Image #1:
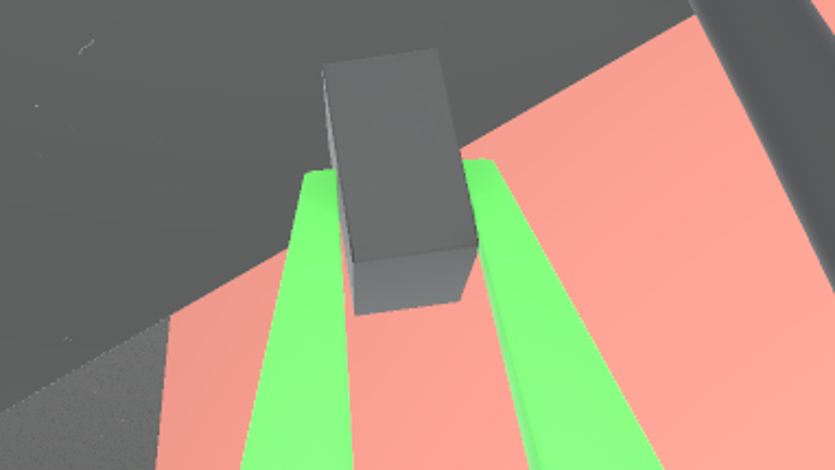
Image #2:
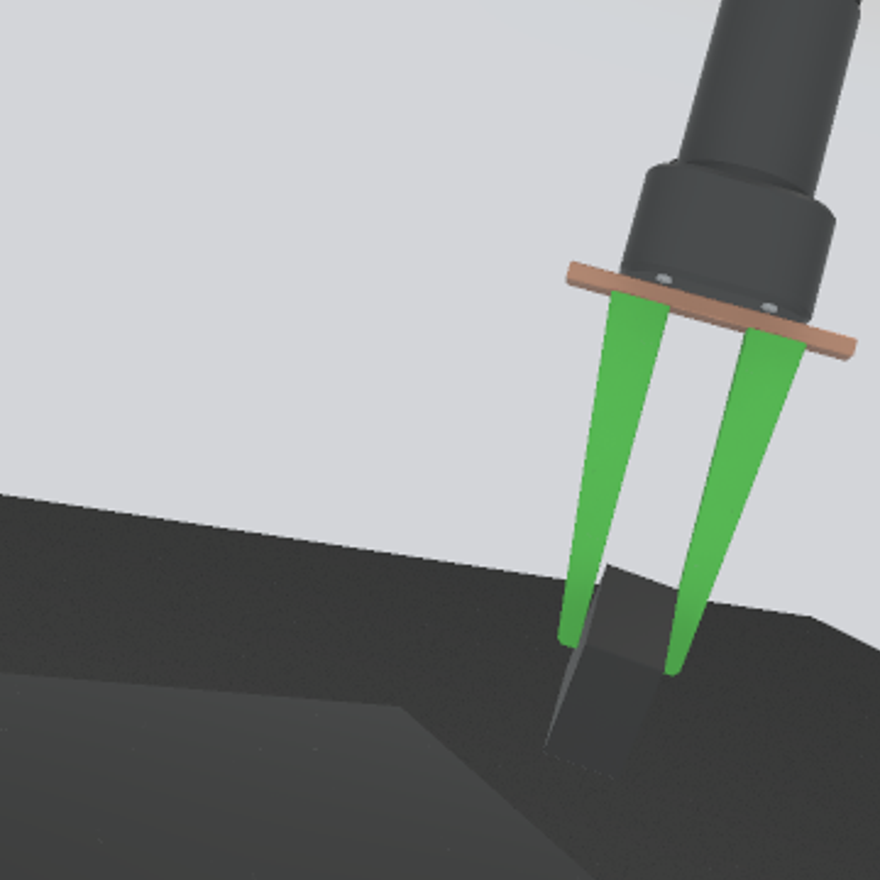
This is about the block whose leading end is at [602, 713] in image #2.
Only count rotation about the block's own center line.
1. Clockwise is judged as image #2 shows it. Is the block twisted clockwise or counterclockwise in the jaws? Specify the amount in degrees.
clockwise, 5°
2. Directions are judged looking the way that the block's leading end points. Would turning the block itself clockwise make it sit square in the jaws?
yes
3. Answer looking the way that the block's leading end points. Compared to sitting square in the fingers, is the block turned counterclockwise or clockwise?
counterclockwise
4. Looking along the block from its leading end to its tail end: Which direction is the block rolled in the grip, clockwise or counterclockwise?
clockwise
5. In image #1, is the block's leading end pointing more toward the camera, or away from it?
away
